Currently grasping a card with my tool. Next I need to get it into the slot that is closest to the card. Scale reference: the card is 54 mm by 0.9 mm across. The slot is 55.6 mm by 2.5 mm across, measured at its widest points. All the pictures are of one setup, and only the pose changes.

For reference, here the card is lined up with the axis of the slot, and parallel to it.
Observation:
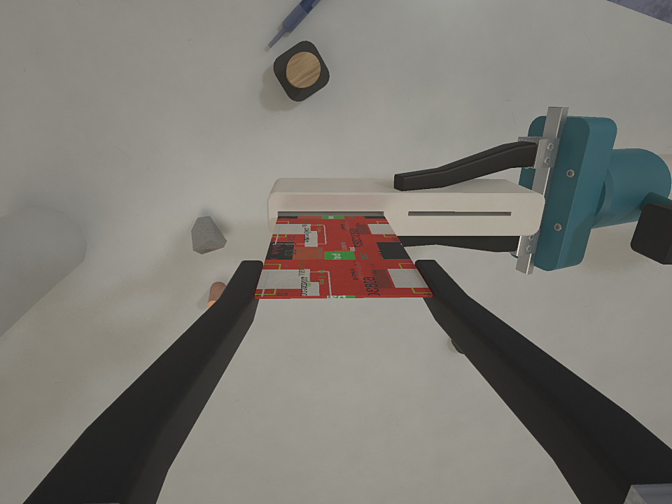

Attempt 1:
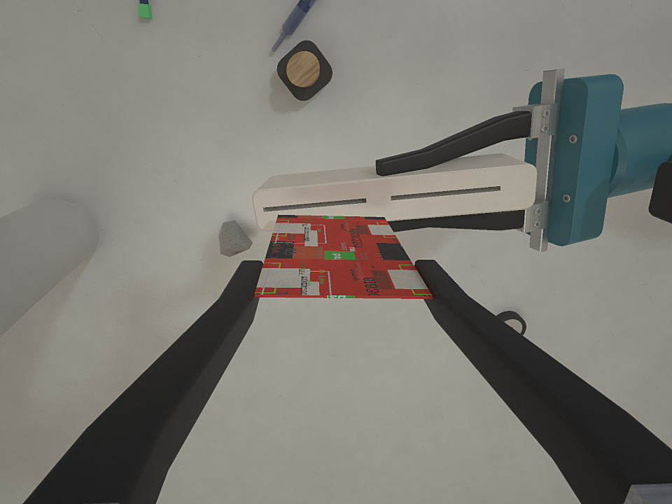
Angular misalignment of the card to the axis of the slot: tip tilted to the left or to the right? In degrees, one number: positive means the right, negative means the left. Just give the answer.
-6

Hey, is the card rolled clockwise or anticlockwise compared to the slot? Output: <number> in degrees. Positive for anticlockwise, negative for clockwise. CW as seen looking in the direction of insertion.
-8

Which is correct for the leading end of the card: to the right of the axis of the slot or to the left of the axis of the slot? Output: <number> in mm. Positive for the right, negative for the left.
10.4
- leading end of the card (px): [331, 216]
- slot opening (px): [314, 205]
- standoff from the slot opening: 11.1 mm

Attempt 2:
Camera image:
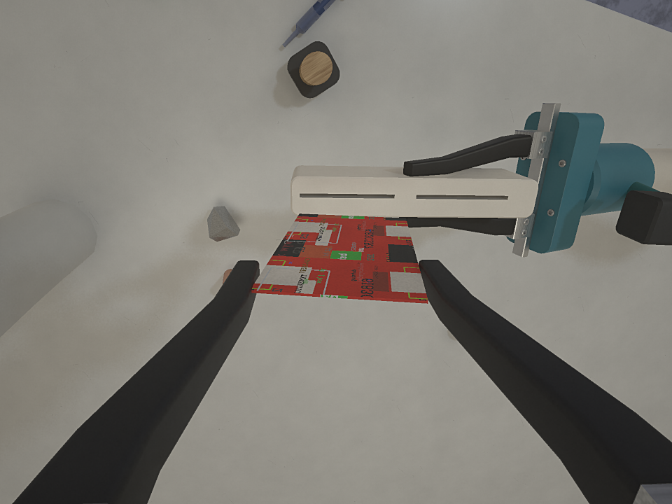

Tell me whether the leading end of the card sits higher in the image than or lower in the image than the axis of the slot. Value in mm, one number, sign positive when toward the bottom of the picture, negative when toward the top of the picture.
2.8

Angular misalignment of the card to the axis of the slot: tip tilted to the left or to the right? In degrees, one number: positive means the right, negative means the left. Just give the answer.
8

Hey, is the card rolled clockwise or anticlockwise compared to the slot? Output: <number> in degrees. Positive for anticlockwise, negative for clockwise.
0

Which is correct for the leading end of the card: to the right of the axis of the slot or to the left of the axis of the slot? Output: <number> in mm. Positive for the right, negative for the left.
-0.4
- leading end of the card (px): [352, 216]
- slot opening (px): [347, 196]

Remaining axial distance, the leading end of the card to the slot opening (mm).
Unclear when looking along the axis: roughly 18 to 42 mm. A look from the side would settle it.
